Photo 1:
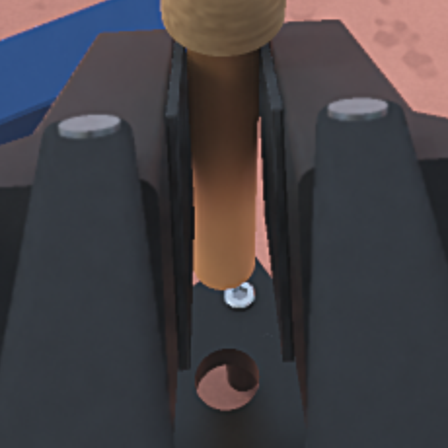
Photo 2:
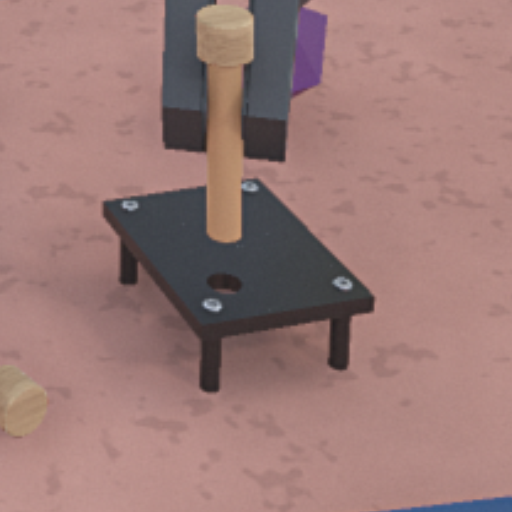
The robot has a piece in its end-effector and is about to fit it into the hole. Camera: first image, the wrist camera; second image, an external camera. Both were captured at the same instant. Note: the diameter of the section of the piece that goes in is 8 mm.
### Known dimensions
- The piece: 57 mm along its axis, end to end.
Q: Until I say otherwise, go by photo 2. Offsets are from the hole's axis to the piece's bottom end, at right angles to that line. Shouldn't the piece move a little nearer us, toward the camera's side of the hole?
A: No

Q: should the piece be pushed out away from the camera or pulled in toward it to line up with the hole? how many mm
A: pushed out away from the camera, 6.5 mm

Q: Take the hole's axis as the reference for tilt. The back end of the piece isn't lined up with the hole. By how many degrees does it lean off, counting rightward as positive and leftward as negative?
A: -2°

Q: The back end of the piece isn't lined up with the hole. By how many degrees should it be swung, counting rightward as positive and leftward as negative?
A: +2°

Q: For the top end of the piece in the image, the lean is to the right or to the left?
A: left
